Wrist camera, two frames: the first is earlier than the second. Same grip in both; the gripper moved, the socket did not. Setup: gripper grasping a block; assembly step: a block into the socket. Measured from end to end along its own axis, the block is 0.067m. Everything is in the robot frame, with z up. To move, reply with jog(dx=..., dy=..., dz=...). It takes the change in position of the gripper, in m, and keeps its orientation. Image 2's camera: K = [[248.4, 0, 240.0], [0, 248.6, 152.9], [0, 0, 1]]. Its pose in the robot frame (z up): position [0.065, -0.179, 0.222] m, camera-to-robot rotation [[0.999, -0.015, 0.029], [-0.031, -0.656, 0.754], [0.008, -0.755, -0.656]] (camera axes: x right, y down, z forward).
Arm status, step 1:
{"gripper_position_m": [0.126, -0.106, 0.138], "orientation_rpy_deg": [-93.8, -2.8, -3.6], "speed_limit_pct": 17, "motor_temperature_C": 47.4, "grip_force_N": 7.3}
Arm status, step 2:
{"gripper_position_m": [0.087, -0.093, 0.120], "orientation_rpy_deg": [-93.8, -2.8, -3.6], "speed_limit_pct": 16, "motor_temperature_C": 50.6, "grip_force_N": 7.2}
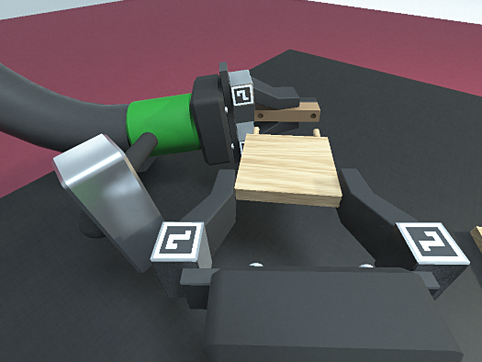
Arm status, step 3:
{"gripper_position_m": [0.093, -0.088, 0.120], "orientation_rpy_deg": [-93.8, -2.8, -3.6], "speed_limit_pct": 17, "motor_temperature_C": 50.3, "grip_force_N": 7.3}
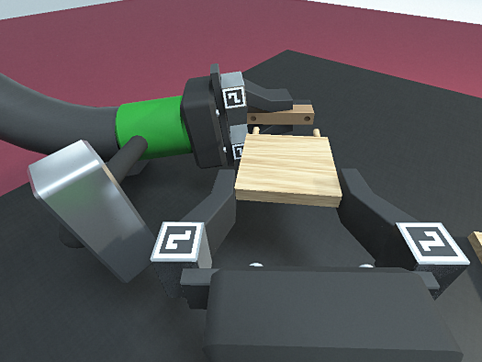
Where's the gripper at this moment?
[0.093, -0.088, 0.120]

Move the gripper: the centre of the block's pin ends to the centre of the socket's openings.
jog(dx=-0.001, dy=0.021, dz=-0.004)

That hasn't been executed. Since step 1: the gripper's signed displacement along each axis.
[-0.033, 0.018, -0.018]
